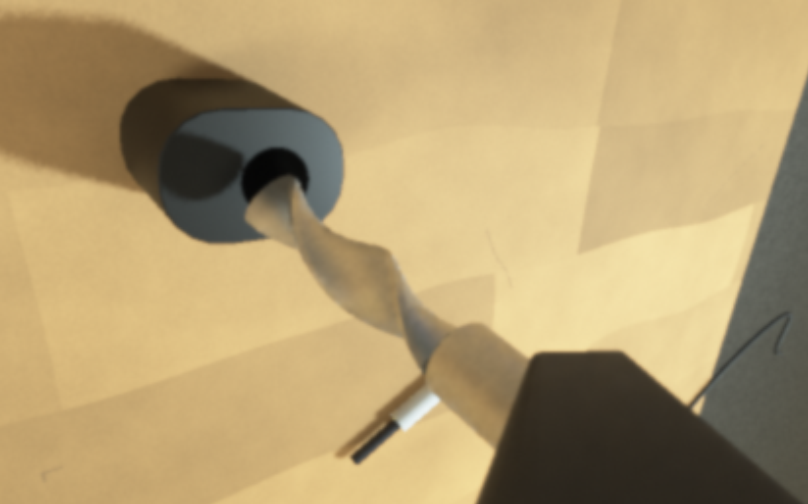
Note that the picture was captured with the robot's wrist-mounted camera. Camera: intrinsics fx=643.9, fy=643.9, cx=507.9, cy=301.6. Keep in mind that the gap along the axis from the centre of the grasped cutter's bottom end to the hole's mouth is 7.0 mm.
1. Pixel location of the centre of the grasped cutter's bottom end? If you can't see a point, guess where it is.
(270, 199)
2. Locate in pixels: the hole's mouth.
(276, 181)
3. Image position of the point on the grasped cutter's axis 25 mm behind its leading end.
(345, 262)
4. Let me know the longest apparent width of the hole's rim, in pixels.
71
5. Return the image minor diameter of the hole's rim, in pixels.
66
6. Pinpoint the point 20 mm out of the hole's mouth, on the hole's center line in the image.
(324, 217)
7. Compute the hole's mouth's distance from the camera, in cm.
13.3 cm
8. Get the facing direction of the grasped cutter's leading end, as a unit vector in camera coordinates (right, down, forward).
[-0.68, -0.49, 0.54]
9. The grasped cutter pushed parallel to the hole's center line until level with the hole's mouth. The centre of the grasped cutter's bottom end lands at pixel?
(255, 187)
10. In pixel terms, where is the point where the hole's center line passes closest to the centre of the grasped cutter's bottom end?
(291, 193)
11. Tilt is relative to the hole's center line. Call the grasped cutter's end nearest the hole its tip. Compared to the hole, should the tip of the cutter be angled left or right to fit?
Right.
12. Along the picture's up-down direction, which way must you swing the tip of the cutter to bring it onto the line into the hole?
Downward
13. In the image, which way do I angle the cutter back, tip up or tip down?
Tip down
